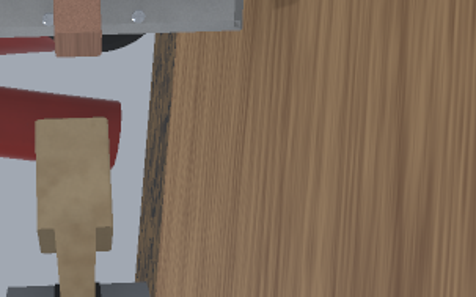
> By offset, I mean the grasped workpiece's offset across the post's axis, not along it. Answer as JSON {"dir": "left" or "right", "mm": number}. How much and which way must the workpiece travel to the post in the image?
{"dir": "right", "mm": 2.0}
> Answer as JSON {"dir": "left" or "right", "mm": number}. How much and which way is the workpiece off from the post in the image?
{"dir": "left", "mm": 2.0}
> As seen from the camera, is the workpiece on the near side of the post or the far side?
near
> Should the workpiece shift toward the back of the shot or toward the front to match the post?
Toward the back
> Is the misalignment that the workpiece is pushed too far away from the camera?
No
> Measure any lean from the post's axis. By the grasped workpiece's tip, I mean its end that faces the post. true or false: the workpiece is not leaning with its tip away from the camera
false
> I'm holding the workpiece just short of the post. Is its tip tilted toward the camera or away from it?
Away from the camera.
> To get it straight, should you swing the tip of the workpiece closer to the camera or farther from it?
closer
